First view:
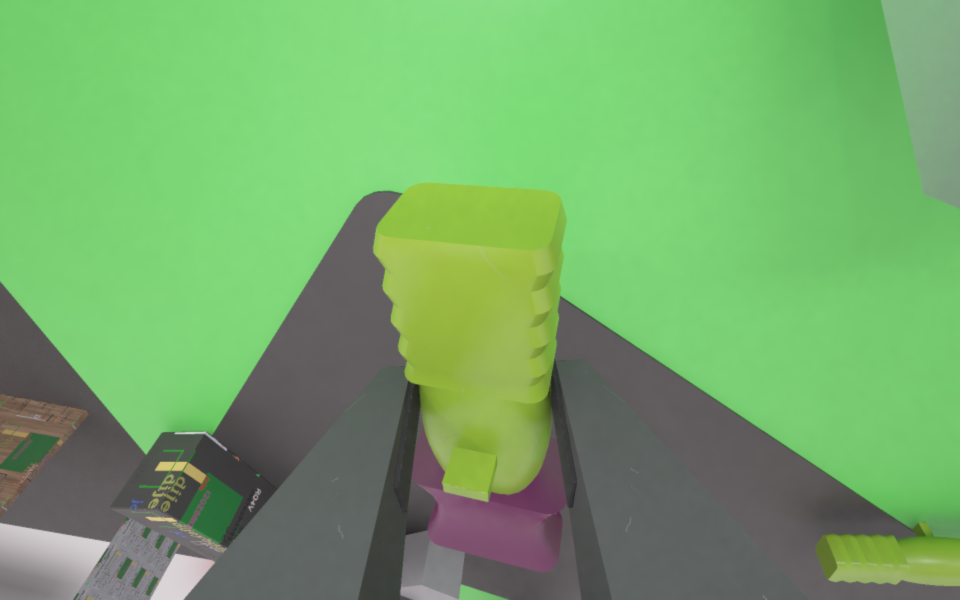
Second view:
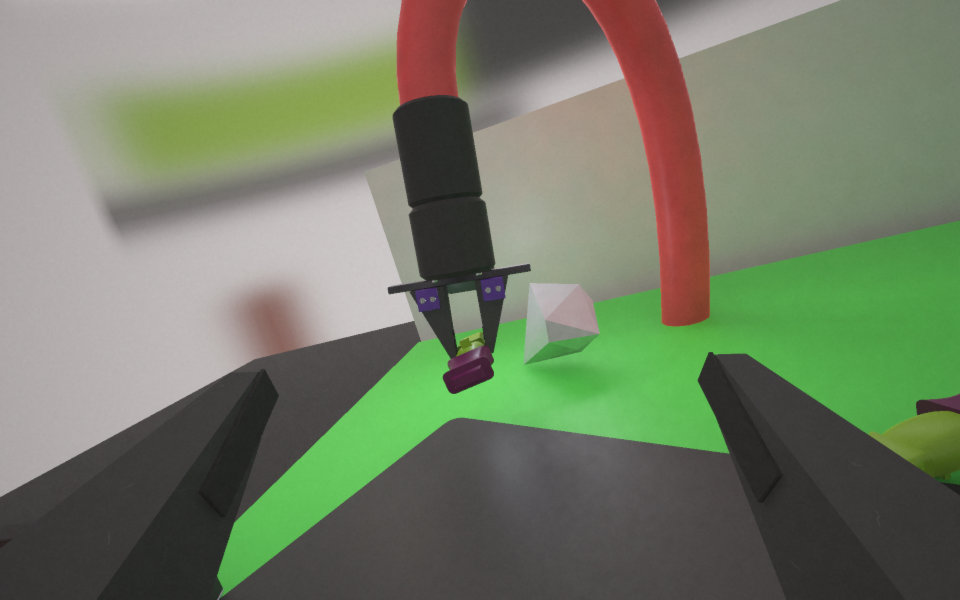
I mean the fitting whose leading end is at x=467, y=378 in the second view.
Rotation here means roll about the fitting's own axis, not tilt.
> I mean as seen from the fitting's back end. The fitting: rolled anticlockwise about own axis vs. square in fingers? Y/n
No

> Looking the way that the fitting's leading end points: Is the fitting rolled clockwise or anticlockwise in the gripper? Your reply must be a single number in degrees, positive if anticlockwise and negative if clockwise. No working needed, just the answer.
-15

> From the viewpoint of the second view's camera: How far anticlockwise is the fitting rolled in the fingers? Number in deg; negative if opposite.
15

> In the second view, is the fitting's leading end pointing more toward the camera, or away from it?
Toward

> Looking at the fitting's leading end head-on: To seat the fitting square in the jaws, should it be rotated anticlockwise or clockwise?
Clockwise
